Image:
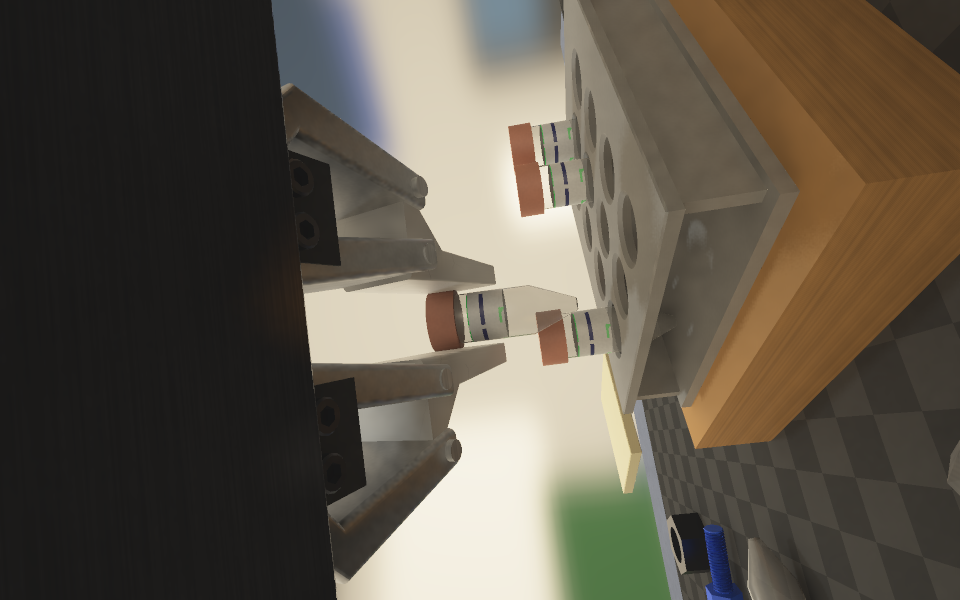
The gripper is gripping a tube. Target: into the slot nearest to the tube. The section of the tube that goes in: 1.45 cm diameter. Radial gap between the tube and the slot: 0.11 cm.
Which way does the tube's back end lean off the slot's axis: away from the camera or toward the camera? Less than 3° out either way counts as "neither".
neither

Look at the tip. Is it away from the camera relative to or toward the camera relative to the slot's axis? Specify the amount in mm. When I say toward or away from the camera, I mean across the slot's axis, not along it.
away, 3 mm

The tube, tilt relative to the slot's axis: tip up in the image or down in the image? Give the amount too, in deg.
down, 0.4°

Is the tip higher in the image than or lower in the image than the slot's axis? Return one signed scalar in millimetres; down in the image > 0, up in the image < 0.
3
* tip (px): [577, 303]
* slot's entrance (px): [619, 286]
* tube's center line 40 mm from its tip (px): [441, 321]
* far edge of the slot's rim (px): [614, 287]
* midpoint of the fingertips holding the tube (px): [471, 317]
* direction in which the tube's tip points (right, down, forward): [0.99, -0.13, -0.11]
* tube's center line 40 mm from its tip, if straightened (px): [441, 322]
